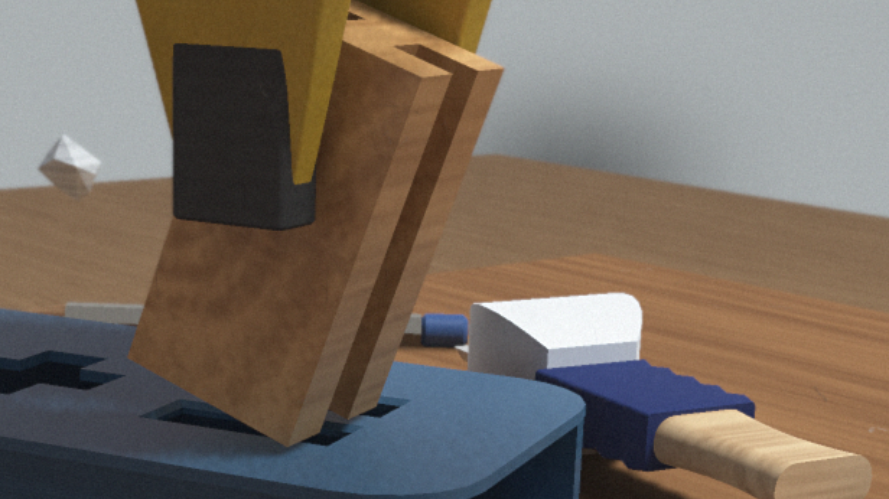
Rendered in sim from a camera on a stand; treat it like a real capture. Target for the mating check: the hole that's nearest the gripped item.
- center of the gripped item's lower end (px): (255, 382)
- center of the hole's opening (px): (278, 408)
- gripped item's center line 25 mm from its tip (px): (311, 223)
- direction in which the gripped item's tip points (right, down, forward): [-0.33, 0.88, 0.35]
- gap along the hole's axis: 6 mm
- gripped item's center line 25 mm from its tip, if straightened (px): (259, 207)
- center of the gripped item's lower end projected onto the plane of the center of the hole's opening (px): (254, 421)
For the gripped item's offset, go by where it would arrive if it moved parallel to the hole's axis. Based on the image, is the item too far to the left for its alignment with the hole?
Yes
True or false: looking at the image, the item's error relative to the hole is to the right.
False
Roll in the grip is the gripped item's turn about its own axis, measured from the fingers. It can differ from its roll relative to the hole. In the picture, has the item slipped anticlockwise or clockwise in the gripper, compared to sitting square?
anticlockwise
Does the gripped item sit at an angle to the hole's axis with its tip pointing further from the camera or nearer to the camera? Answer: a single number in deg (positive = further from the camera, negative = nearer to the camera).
+9
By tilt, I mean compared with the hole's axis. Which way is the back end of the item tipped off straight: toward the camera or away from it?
The back end is tipped toward the camera.
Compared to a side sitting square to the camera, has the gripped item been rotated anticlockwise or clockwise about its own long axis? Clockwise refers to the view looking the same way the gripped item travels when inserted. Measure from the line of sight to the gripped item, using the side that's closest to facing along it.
clockwise
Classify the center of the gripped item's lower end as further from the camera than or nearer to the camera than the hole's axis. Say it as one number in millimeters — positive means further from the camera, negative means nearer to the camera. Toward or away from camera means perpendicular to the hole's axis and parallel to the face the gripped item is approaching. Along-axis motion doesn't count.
-8
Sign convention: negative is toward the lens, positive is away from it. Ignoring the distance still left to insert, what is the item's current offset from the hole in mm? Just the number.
-8
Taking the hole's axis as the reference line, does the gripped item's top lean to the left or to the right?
right
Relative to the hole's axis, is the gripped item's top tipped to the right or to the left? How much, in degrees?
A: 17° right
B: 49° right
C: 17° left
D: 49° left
A
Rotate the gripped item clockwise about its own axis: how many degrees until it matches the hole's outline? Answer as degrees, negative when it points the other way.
-2
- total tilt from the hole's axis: 19°
